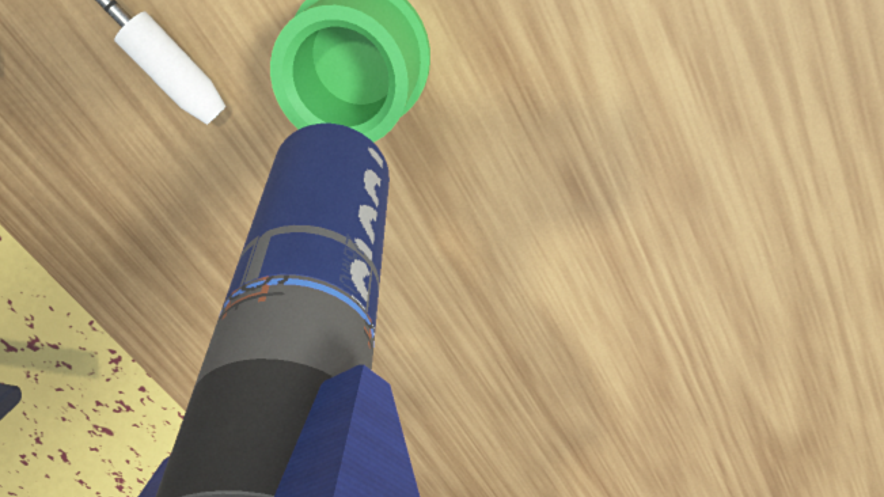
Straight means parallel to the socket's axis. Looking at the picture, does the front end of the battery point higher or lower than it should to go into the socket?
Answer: higher
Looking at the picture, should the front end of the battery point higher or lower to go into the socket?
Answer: lower
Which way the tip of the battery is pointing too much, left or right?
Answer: It points too much to the left.
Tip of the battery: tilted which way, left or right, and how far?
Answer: 7.2° to the left
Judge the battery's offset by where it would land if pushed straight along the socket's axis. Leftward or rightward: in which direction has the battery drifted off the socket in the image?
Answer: Rightward
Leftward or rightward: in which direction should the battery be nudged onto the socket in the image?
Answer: Leftward
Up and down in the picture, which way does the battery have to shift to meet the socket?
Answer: Up
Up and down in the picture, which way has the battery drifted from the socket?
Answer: Down
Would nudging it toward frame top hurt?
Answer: No
